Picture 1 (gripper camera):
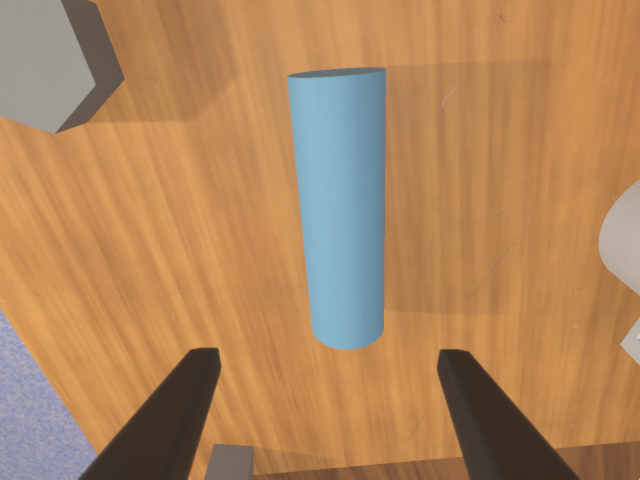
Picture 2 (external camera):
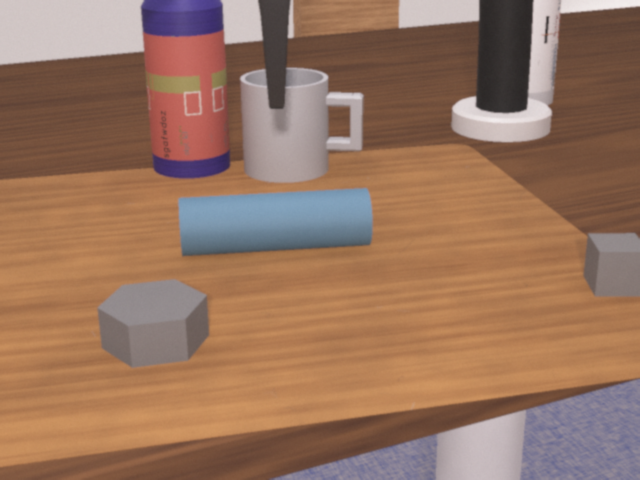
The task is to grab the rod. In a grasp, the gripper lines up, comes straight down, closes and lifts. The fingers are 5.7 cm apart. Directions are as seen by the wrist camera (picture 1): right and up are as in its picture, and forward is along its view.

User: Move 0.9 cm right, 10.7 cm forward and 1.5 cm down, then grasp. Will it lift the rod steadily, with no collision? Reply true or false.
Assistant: false
